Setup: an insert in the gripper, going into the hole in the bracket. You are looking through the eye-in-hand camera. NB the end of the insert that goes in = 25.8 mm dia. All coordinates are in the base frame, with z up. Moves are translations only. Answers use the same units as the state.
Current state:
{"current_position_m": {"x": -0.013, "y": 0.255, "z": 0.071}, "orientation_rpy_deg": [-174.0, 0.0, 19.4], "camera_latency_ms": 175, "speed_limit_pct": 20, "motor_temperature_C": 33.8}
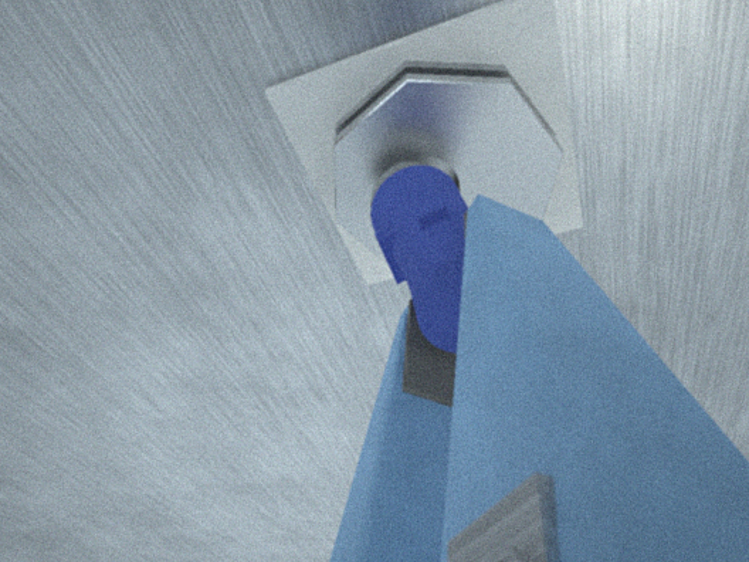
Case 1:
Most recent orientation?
[-174.0, 0.0, 19.4]
